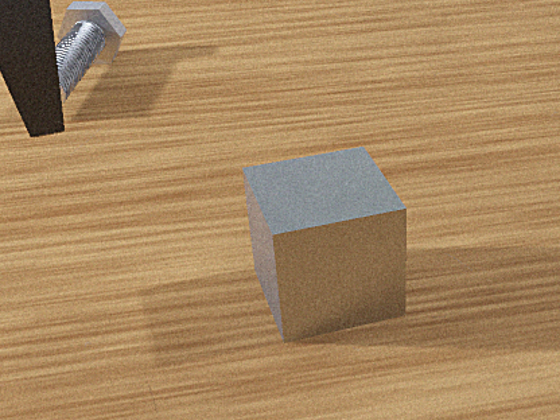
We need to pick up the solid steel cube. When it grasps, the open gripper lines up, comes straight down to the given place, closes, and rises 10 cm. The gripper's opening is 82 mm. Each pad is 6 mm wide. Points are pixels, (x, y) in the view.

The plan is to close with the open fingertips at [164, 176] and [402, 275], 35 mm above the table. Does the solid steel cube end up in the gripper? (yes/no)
no
